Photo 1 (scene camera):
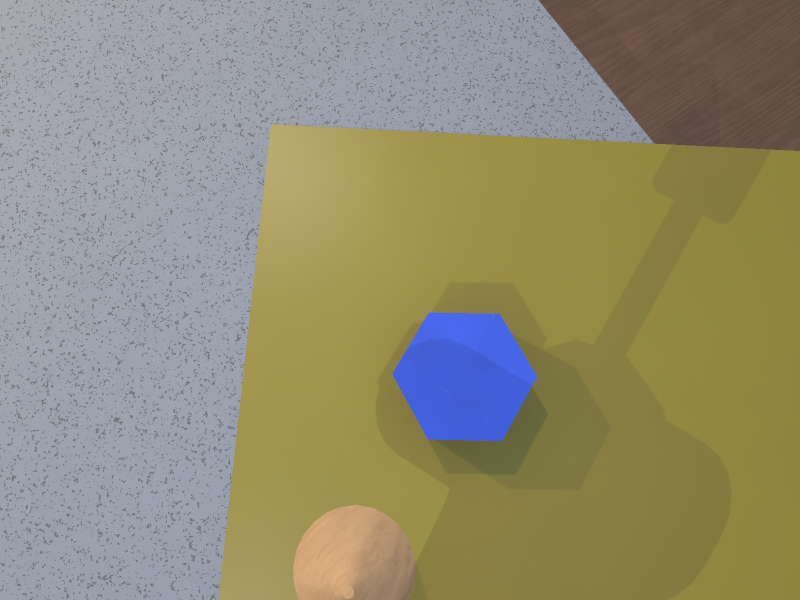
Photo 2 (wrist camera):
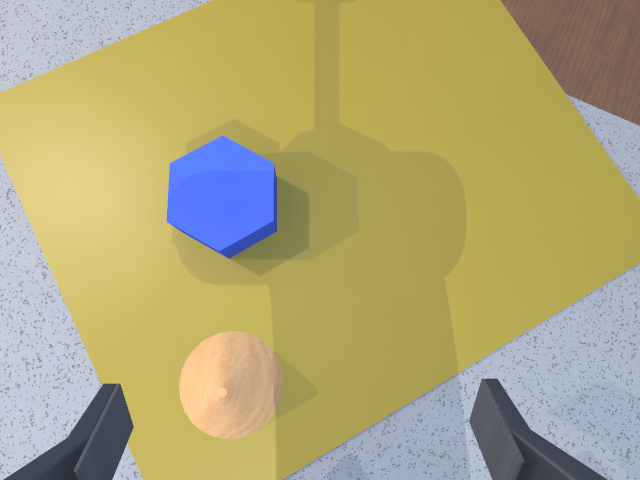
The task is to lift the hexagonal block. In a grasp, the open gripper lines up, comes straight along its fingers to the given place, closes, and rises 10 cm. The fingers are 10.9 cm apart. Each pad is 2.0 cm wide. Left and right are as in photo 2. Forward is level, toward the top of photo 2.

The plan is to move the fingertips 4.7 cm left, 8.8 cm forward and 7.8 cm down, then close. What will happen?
It's held firmly, and lifts cleanly.
